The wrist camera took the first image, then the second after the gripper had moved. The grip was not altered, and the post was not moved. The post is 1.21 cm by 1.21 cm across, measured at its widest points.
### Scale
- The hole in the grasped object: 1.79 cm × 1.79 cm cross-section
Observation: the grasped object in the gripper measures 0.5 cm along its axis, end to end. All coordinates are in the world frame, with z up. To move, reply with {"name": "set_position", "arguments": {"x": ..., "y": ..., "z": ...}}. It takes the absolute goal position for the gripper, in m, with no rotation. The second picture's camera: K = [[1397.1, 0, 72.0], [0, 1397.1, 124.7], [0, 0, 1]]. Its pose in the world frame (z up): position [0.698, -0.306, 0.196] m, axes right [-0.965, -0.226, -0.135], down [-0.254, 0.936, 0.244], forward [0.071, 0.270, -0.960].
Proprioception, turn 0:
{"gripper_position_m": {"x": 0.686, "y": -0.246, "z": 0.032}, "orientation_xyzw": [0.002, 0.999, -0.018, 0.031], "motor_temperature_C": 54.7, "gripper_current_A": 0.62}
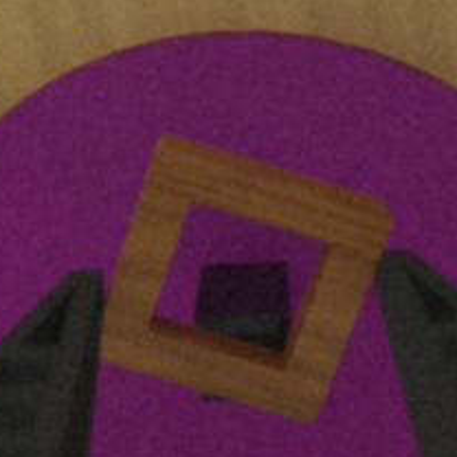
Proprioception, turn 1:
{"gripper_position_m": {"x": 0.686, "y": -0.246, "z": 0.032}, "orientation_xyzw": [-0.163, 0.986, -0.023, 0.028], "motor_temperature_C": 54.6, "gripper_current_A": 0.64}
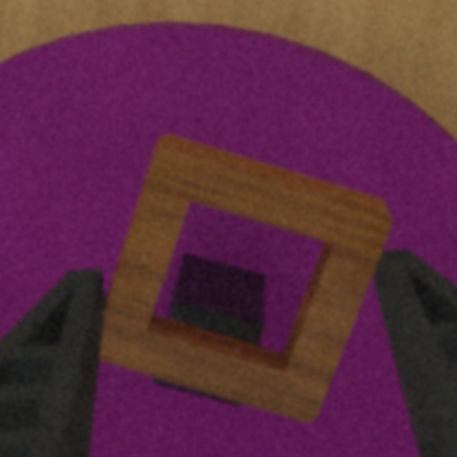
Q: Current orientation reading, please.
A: [-0.163, 0.986, -0.023, 0.028]

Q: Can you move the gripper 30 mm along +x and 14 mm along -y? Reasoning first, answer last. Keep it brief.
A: Now at {"x": 0.686, "y": -0.246, "z": 0.032}
Move by {"x": 0.030, "y": -0.014, "z": 0.000}
x: 0.686 + 0.030 = 0.716
y: -0.246 - 0.014 = -0.260
z: 0.032 + 0.000 = 0.032
=> {"name": "set_position", "arguments": {"x": 0.716, "y": -0.260, "z": 0.032}}

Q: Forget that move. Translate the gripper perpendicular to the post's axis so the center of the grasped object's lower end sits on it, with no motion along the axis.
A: {"name": "set_position", "arguments": {"x": 0.686, "y": -0.232, "z": 0.032}}
